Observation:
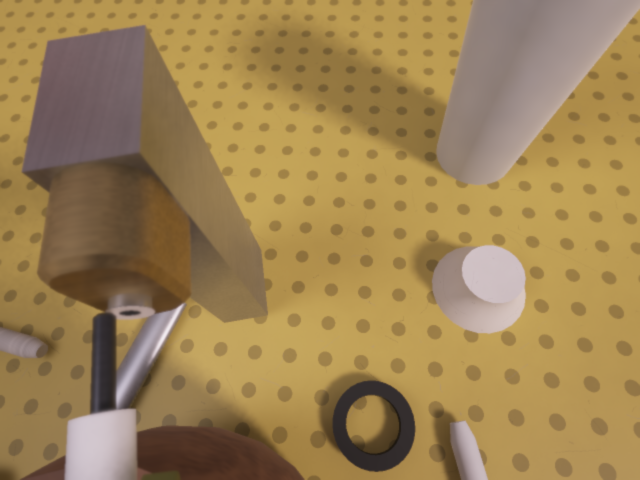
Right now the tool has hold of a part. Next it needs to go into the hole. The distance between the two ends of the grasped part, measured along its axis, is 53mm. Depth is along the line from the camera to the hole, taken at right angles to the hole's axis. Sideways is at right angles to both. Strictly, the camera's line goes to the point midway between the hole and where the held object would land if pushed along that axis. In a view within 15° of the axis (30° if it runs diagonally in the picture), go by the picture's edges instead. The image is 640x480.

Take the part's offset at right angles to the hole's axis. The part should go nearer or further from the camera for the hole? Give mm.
Further, 7 mm.

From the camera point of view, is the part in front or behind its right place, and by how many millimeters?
In front, 7 mm

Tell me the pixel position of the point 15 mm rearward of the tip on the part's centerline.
[103, 397]

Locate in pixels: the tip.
[104, 314]

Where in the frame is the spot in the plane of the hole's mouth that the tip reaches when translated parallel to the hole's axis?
[105, 303]

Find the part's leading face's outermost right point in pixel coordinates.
[113, 313]

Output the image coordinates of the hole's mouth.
[130, 312]

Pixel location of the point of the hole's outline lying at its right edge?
[141, 312]

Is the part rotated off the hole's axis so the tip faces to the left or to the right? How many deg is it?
3 degrees left

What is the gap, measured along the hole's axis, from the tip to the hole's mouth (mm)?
2
